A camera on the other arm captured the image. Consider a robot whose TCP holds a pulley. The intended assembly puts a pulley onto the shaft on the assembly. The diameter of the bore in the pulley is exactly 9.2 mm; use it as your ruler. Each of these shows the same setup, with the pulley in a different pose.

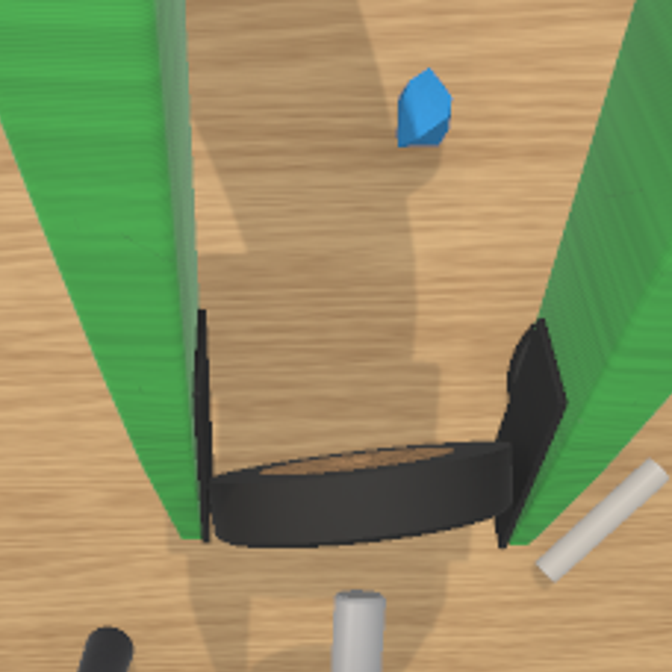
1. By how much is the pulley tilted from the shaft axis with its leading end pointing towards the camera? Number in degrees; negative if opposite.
-2
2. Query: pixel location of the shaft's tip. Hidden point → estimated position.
[360, 594]
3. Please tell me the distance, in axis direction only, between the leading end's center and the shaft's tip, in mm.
11.0 mm

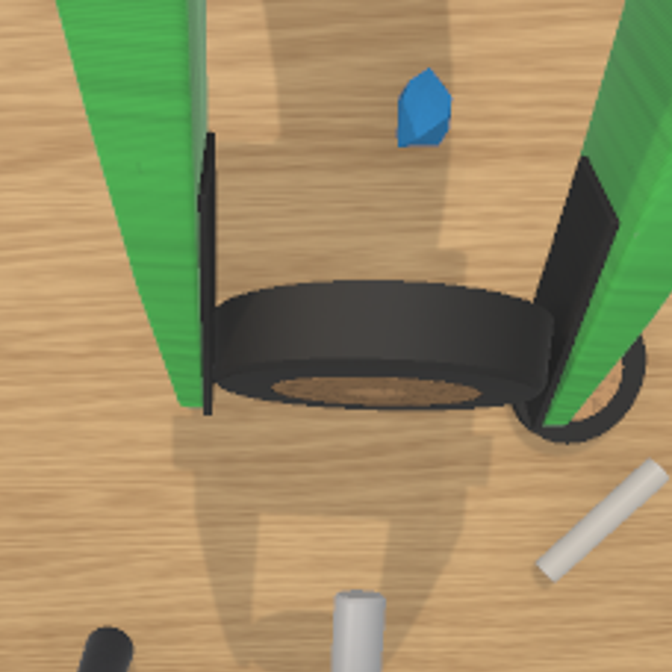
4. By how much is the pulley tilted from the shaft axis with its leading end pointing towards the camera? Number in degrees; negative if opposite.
5
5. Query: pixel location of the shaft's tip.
[360, 594]
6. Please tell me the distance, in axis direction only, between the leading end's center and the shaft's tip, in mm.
29.6 mm

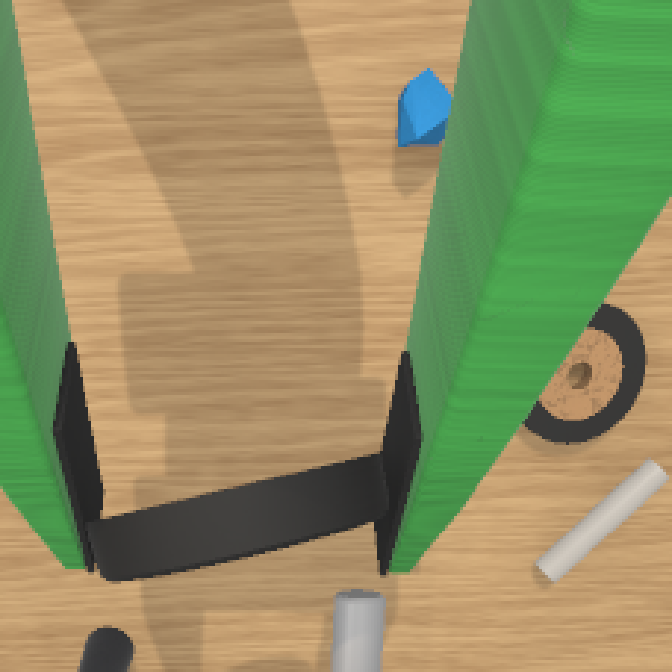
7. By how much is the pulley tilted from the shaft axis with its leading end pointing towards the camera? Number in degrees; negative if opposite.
3
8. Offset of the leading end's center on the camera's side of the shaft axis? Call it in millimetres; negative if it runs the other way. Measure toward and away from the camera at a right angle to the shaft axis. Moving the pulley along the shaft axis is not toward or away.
-3.0
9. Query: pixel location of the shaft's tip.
[360, 594]
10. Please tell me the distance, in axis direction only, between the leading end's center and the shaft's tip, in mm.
6.8 mm

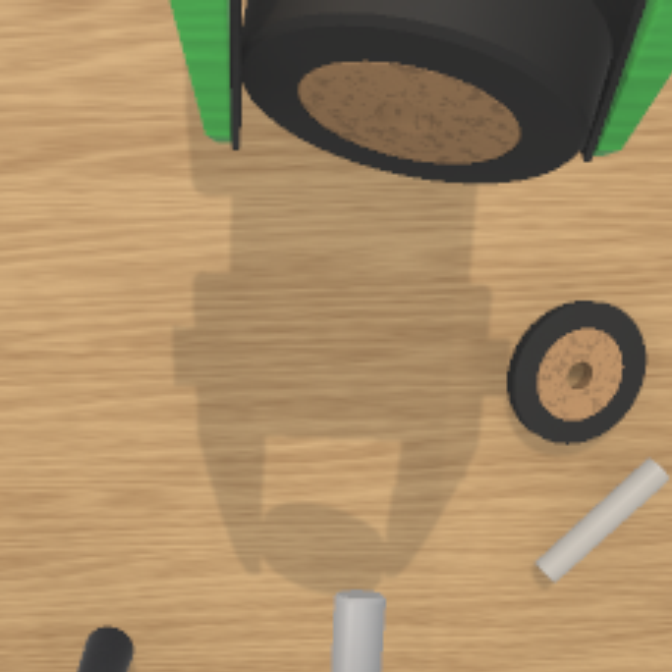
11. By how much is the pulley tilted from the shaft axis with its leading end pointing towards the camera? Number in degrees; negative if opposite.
2
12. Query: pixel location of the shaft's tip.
[360, 594]
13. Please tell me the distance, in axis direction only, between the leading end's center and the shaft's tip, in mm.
63.6 mm
